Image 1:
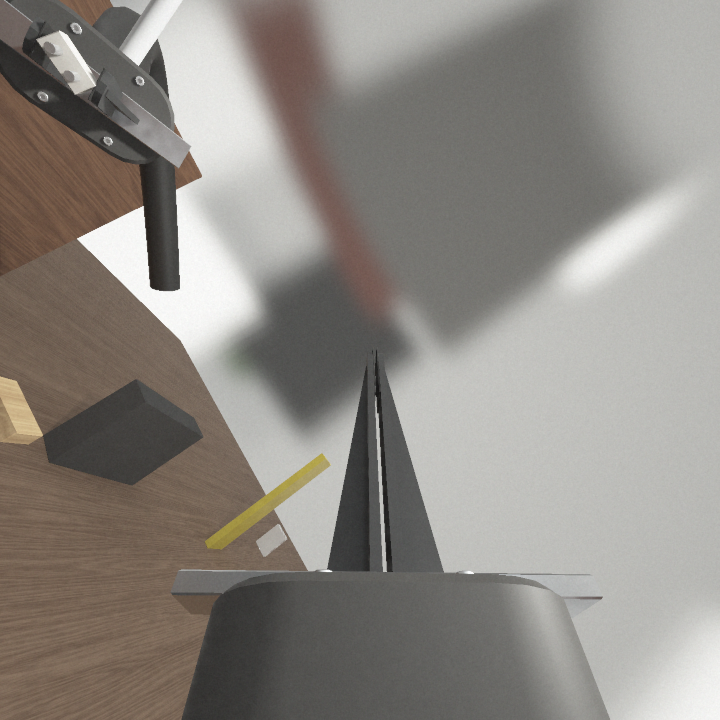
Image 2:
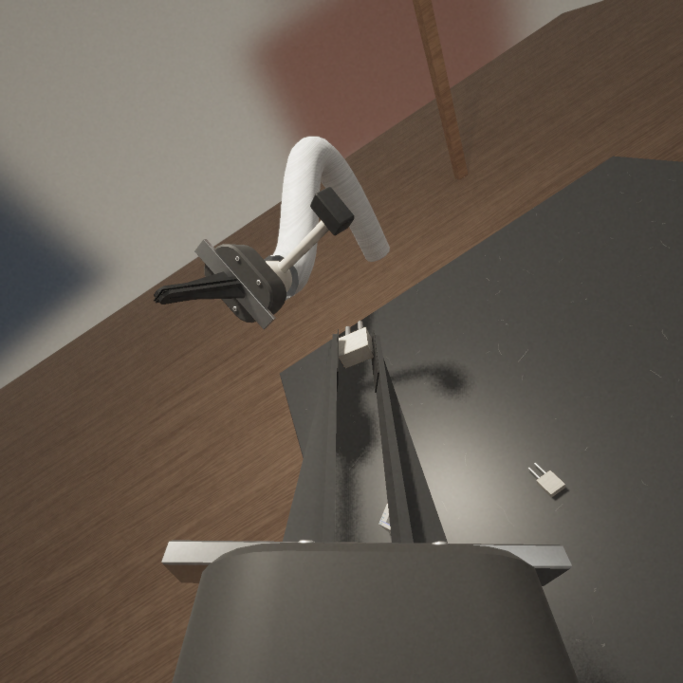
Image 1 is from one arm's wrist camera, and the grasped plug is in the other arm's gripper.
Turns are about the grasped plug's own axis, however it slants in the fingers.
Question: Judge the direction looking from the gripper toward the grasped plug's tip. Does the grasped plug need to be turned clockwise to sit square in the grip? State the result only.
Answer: yes
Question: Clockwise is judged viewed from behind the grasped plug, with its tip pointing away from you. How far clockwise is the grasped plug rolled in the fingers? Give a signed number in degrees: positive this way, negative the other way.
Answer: -28
